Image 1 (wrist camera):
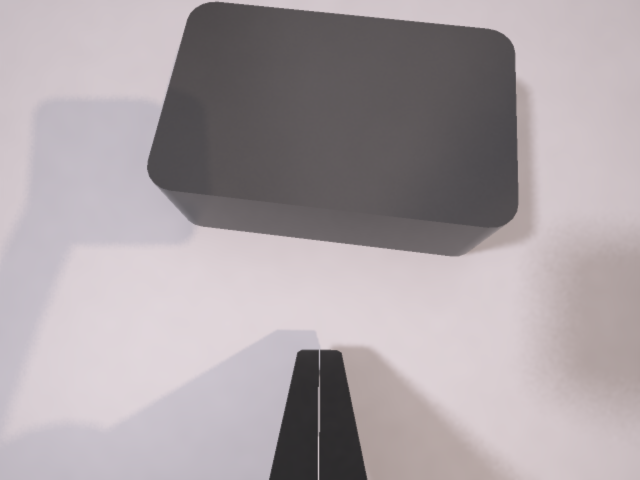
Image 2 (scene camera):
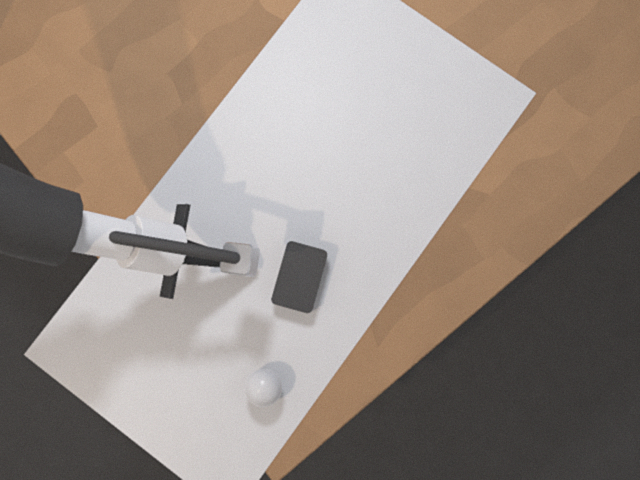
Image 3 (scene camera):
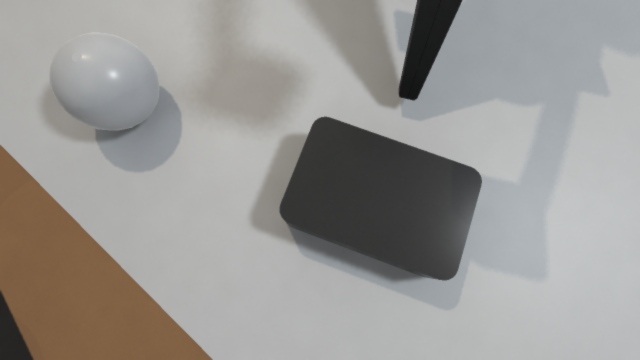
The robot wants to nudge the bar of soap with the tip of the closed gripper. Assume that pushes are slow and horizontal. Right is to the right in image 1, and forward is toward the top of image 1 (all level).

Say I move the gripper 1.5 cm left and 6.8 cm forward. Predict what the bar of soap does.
It slides, and turns clockwise by about 35° (seen from above).
